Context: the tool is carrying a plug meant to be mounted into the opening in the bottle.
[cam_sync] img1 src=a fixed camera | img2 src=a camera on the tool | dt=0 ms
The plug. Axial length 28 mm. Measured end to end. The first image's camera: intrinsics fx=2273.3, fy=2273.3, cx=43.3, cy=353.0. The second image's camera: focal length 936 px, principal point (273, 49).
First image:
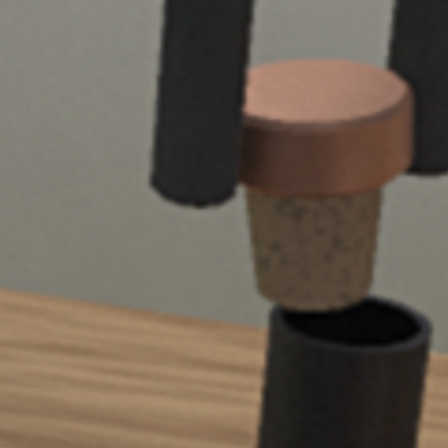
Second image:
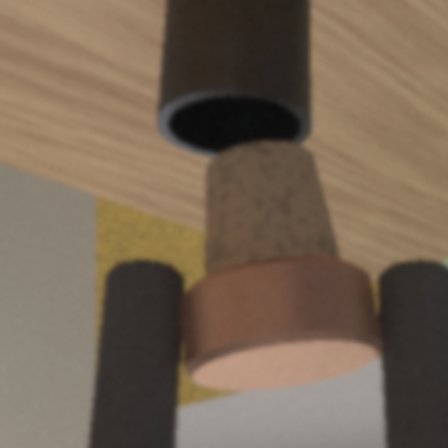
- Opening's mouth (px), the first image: (350, 320)
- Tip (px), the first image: (313, 285)
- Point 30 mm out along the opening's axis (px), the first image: (375, 107)
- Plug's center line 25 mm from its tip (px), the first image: (313, 111)
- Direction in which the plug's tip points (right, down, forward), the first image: [0.05, 0.89, 0.45]
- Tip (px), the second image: (260, 166)
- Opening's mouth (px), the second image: (234, 127)
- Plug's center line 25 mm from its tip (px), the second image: (282, 343)
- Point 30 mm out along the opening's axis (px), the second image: (227, 343)
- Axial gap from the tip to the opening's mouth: 4.1 mm
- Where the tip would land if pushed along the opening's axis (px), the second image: (260, 140)
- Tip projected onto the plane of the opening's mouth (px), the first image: (310, 313)
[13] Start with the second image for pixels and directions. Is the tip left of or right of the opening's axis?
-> Right
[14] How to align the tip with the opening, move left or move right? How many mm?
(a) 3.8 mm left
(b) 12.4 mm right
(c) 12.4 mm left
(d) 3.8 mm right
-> a
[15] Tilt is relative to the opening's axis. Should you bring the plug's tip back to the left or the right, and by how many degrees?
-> The right, 7°
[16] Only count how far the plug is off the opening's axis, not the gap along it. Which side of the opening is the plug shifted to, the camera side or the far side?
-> The far side, 4.1 mm.
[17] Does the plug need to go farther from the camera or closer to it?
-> Closer to the camera, by 4.1 mm.
